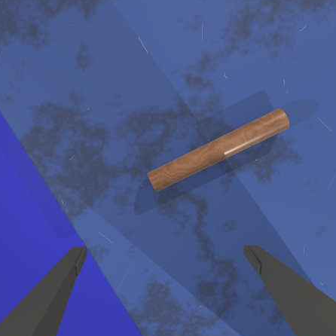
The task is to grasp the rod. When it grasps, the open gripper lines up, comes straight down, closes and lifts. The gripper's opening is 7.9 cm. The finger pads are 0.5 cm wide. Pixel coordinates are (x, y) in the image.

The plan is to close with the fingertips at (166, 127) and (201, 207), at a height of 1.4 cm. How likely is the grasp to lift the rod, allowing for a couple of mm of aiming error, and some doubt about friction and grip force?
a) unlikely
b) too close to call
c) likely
b
